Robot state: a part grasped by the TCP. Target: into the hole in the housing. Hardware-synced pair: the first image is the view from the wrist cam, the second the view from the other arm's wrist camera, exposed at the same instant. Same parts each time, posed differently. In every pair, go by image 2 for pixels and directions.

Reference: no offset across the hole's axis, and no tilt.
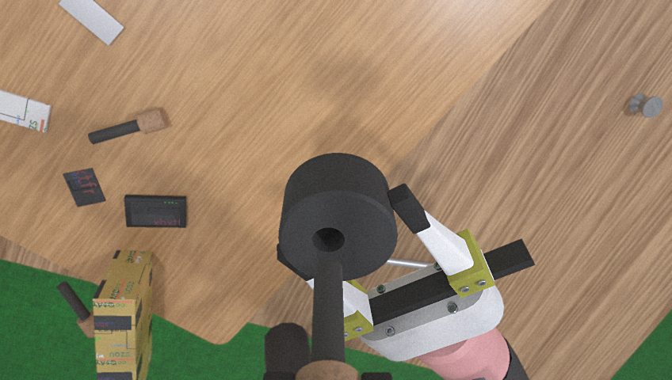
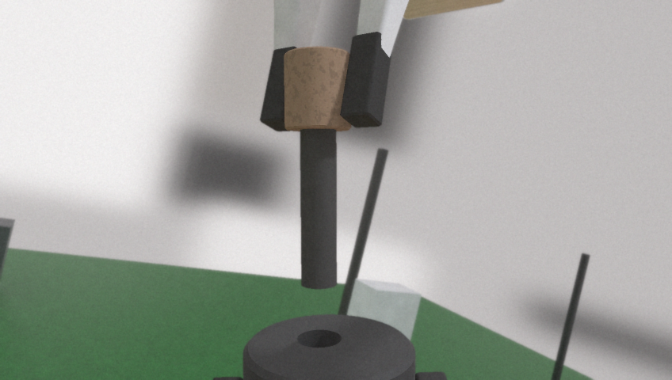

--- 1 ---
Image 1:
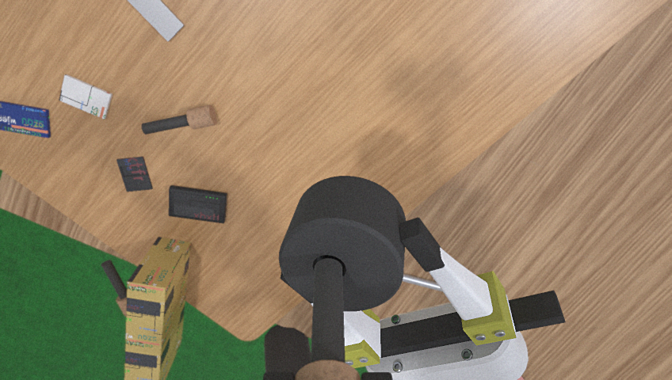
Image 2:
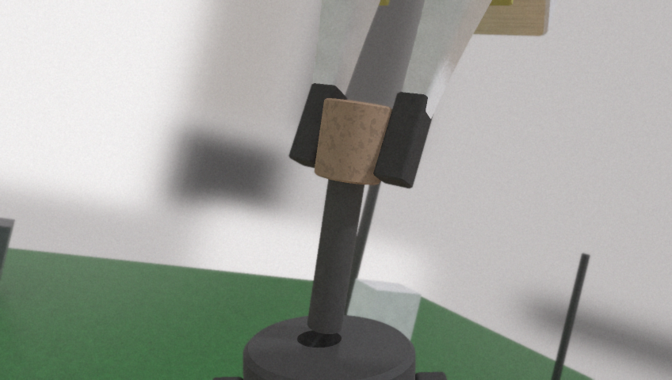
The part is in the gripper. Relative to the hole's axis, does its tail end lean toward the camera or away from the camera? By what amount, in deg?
Toward, 6°
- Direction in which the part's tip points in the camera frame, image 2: [-0.15, 0.98, 0.15]

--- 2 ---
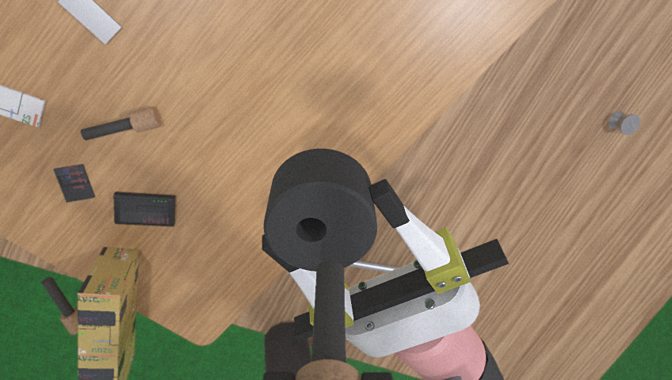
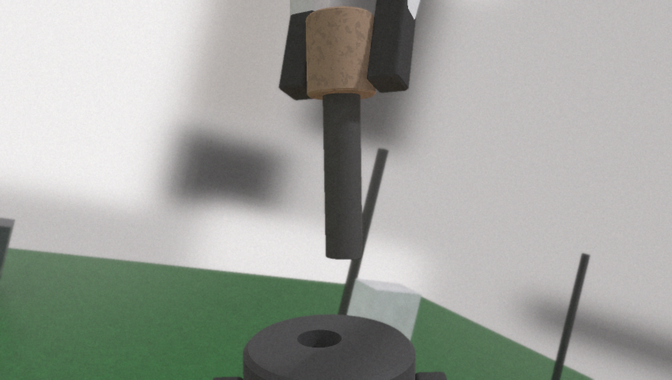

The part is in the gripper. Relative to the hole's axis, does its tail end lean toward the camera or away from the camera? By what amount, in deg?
0°
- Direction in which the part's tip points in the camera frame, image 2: [0.02, 1.00, 0.05]
